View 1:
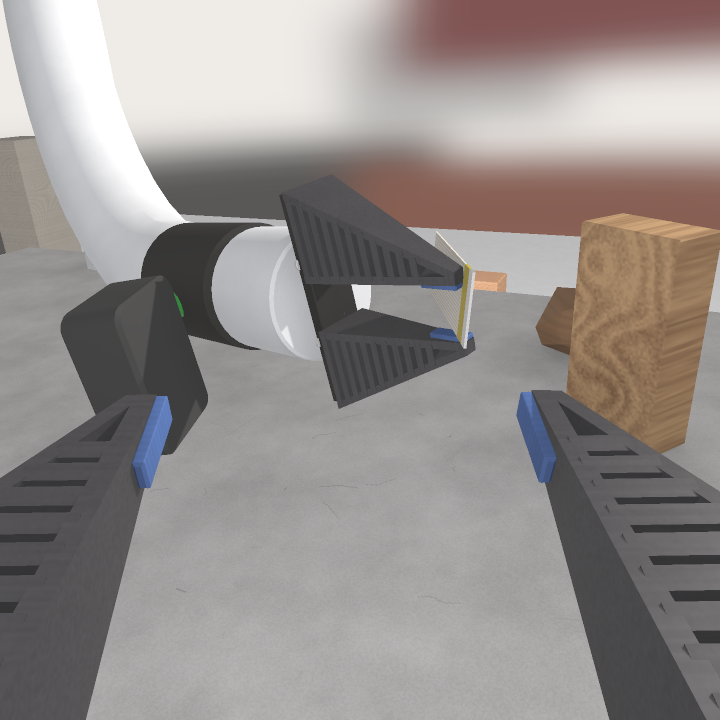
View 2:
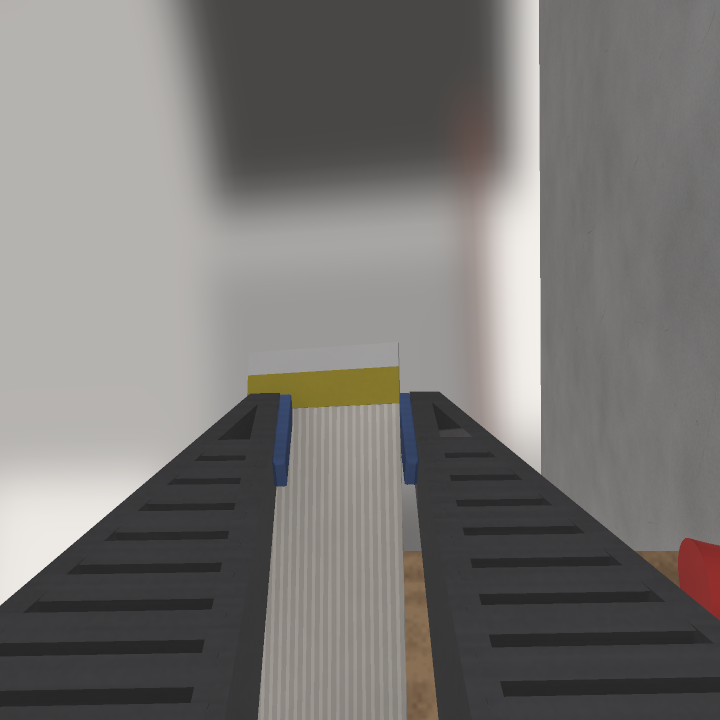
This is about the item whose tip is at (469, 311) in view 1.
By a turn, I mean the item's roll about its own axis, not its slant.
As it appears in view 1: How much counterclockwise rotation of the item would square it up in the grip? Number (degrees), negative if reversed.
+15
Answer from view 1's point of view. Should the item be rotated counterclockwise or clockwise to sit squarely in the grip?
counterclockwise
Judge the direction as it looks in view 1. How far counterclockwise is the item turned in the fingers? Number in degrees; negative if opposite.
-15
